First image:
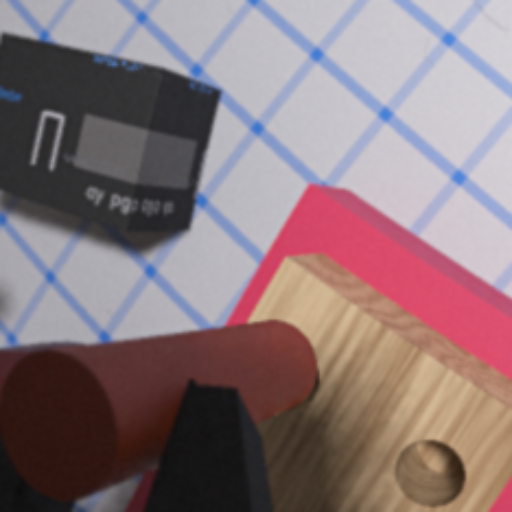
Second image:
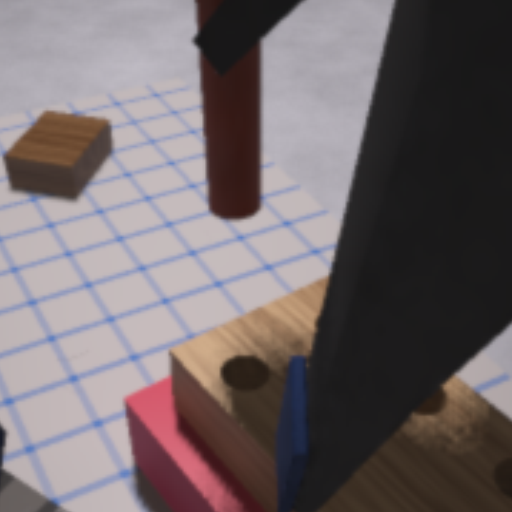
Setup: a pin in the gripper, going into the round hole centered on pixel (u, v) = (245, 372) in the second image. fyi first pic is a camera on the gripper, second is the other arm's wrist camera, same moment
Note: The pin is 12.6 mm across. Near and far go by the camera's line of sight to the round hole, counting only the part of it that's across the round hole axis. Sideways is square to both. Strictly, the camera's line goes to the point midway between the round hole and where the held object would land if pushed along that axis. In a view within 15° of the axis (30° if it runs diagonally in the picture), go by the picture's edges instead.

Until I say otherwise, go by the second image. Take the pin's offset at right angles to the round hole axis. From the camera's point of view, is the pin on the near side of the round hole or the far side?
The far side.

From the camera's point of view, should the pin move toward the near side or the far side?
Toward the near side.

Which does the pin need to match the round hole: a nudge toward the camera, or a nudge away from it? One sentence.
It needs a nudge toward the camera.

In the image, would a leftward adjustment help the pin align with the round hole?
No

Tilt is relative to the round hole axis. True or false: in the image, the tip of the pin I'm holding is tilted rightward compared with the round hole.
True

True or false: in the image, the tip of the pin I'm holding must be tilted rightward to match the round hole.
False

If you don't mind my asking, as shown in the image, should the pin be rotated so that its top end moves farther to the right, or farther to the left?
Its top end should move 3° farther to the right.
